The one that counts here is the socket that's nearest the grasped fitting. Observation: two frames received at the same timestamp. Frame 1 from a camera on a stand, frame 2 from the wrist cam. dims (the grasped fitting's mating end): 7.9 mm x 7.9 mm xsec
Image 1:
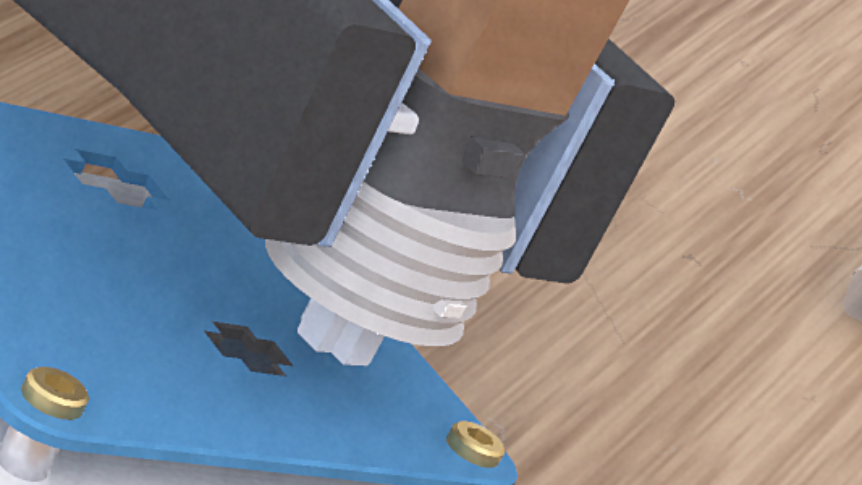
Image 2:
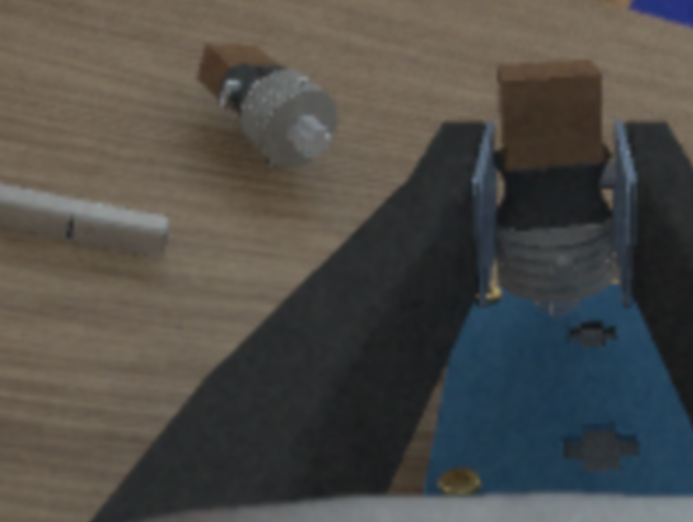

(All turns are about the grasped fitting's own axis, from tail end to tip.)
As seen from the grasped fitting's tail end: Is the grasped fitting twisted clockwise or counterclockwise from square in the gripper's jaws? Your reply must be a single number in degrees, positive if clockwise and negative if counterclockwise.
-8
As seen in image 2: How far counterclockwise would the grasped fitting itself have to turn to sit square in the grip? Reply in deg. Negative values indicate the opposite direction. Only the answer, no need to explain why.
-8
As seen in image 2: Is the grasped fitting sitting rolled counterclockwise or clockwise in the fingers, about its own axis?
counterclockwise
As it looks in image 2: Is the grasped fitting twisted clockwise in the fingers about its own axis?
no
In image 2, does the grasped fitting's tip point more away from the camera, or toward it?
away
